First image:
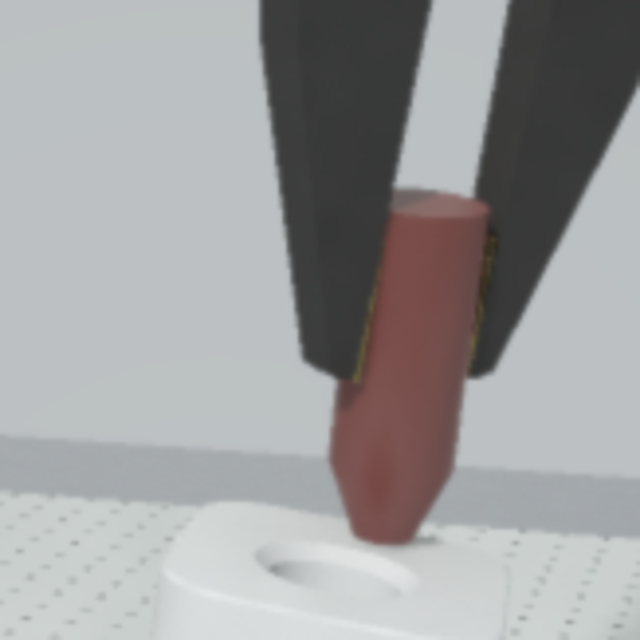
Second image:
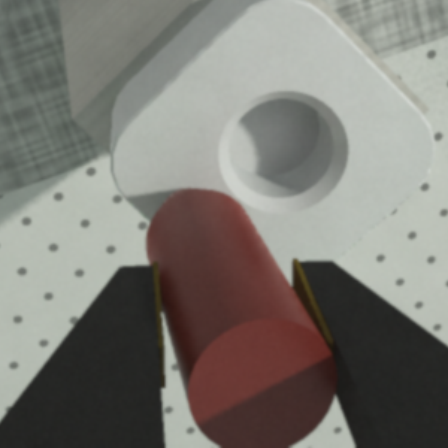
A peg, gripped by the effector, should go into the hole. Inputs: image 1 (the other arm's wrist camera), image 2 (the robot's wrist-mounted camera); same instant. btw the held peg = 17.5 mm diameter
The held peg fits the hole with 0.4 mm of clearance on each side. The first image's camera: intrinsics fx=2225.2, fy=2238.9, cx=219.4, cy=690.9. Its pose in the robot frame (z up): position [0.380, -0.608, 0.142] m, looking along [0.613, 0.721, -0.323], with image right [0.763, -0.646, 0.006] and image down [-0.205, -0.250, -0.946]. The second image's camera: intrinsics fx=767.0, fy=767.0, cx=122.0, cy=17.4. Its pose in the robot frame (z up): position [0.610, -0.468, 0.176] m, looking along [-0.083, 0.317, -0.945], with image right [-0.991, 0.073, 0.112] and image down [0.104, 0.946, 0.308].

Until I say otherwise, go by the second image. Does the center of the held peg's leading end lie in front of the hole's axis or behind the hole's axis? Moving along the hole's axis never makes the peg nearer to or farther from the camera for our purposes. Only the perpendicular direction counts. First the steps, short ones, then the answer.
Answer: The second image: leading end at (187, 211), hole at (283, 153)
The first image: leading end at (382, 534), hole at (337, 569)
Let g be the gap along the axis, d the offset away from the second image's camera, and s the offset to the right in the second image
s ≈ -18.8 mm
In the second image it looks 1.4 mm out along the axis: 0.41 g + 0.9 d + 0.15 s = 1.4
In the first image it looks 5.9 mm out along the axis: 0.96 g + 0.14 d - 0.25 s = 5.9
Solving: g = 0.6 mm, d = 4.4 mm
So: behind
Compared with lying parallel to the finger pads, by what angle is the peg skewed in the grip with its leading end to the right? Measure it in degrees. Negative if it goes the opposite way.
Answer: -6
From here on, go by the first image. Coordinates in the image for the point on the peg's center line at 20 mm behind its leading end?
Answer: (398, 395)
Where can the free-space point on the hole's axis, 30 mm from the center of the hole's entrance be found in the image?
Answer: (380, 344)
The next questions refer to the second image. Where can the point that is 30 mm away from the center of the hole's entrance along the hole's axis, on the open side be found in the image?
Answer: (329, 237)
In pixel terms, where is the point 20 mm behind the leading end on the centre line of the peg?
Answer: (212, 271)
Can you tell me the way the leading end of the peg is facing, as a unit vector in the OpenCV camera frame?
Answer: [-0.11, -0.19, 0.98]
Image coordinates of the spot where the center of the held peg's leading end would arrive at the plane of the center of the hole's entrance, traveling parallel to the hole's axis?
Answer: (186, 210)
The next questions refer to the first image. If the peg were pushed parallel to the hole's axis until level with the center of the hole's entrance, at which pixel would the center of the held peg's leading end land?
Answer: (381, 538)
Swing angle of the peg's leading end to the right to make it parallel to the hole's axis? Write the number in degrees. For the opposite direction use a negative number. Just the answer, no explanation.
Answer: -4
